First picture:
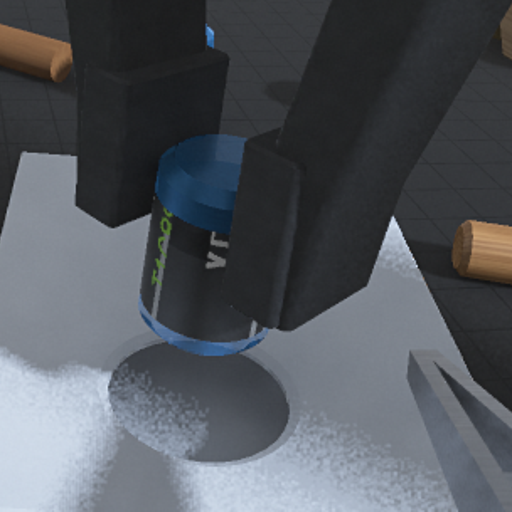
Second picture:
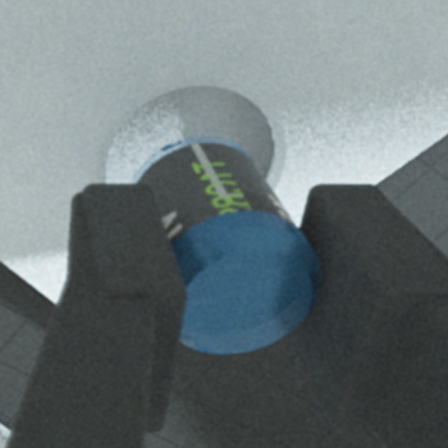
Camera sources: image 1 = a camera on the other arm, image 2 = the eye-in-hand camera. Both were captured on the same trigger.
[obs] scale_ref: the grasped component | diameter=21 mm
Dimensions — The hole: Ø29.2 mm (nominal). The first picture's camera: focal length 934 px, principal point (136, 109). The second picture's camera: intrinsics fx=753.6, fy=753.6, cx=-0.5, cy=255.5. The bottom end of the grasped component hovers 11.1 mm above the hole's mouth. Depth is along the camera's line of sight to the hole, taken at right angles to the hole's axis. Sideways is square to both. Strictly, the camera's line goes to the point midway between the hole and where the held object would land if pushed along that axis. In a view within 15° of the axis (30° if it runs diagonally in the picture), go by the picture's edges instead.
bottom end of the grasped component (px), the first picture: (202, 319)
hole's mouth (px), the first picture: (199, 389)
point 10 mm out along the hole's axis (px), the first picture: (206, 339)
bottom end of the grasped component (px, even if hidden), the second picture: (188, 189)
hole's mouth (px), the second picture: (190, 167)
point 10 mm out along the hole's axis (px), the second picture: (203, 197)
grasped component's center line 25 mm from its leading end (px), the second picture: (235, 285)
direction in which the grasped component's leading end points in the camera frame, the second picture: [-0.04, -0.58, 0.82]
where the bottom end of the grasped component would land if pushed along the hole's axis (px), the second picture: (175, 156)
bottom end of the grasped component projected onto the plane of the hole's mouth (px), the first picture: (194, 375)
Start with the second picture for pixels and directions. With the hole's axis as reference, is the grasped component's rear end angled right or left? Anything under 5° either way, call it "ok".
ok
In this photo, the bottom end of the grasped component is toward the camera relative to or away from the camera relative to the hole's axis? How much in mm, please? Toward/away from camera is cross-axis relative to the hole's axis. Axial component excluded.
toward, 3.1 mm
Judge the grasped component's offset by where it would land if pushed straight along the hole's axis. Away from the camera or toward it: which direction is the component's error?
Toward the camera.
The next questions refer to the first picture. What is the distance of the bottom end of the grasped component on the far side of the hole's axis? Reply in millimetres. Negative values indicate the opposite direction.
3.4
